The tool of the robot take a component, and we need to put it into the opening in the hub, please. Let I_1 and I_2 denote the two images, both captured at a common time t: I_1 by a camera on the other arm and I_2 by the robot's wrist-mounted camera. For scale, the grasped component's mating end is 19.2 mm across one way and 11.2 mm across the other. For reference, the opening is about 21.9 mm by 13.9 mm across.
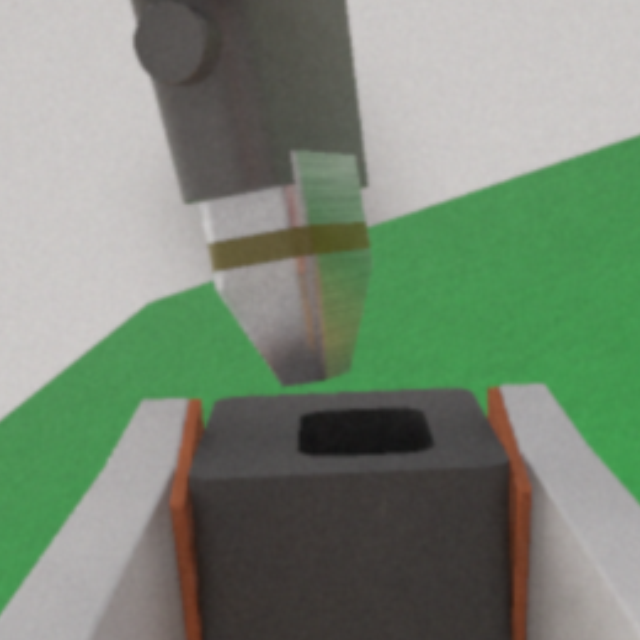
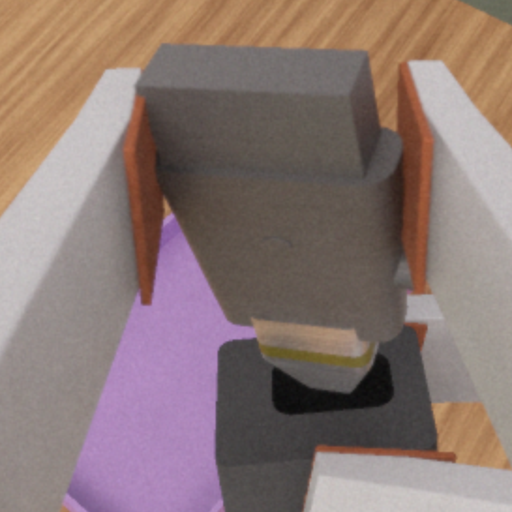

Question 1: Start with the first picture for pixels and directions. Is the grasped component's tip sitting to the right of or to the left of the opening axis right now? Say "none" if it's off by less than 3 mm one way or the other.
Left

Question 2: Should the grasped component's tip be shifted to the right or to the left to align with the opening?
Right
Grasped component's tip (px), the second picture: [332, 378]
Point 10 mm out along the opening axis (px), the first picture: [360, 336]
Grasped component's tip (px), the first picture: [316, 379]

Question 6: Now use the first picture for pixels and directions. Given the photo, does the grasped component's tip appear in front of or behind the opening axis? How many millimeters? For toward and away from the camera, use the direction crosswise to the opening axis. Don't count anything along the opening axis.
In front, 0.1 mm
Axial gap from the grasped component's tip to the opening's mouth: 5.7 mm
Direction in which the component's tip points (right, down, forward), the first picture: [0.16, 0.96, 0.21]

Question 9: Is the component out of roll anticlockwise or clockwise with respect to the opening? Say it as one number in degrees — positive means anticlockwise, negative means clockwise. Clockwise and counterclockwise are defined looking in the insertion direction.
-21
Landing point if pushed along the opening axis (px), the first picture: [319, 432]
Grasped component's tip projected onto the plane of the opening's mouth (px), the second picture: [334, 401]

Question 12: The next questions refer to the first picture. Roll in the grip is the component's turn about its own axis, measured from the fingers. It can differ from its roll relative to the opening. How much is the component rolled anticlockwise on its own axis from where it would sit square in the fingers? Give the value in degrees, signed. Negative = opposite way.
-20

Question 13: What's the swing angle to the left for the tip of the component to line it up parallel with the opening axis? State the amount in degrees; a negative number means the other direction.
8
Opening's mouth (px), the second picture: [332, 382]

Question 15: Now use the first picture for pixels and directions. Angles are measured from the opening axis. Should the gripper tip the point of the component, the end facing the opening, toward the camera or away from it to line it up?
Away from it
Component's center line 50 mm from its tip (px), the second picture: [276, 168]
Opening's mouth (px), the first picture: [364, 430]

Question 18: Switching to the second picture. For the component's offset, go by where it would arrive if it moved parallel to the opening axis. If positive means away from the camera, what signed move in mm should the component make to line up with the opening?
+4.7 mm
